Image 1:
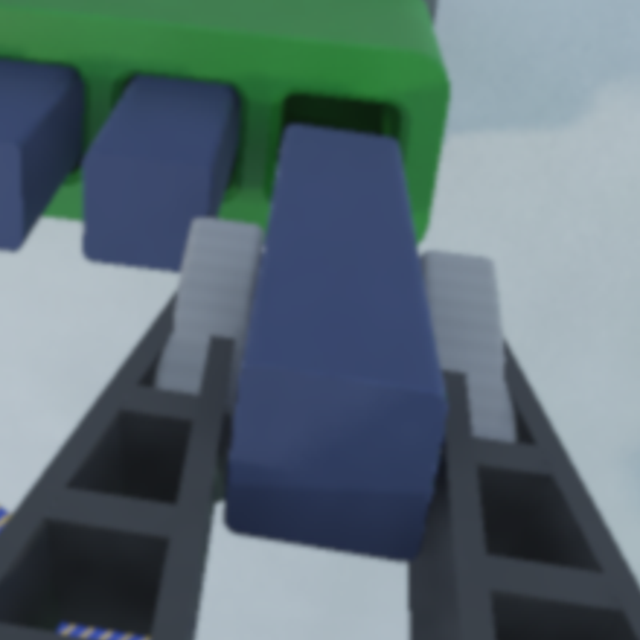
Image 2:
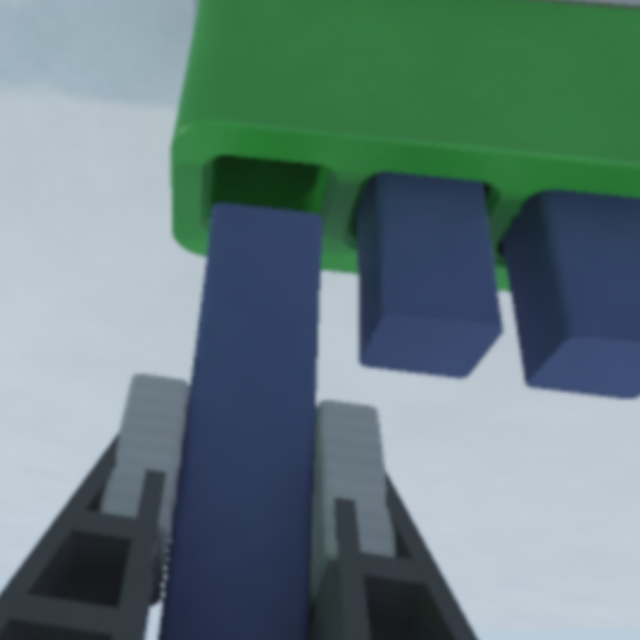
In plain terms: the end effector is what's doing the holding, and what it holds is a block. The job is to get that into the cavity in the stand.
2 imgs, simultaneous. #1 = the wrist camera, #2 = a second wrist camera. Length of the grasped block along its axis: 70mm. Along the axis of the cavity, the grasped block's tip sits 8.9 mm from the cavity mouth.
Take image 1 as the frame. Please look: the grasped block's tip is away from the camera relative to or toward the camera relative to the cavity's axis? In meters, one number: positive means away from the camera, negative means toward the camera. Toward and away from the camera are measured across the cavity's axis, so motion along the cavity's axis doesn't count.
+0.0009
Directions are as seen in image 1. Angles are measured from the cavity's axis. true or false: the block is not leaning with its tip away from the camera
false
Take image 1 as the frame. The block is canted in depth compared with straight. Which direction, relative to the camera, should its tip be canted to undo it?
Toward the camera
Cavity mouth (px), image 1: (335, 156)
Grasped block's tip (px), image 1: (335, 184)
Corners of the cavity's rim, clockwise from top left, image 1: (280, 93), (405, 107), (388, 217), (269, 203)
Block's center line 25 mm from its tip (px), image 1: (334, 251)
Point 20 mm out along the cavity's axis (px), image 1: (334, 212)
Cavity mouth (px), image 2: (265, 202)
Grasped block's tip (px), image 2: (262, 236)
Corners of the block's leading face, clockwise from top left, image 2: (213, 201), (325, 214), (306, 267), (207, 254)
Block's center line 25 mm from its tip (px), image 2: (251, 362)
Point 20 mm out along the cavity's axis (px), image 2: (258, 289)
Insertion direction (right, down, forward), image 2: [0.13, -0.80, 0.58]
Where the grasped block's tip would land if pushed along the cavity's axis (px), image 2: (265, 199)
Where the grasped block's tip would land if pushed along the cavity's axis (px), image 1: (335, 161)
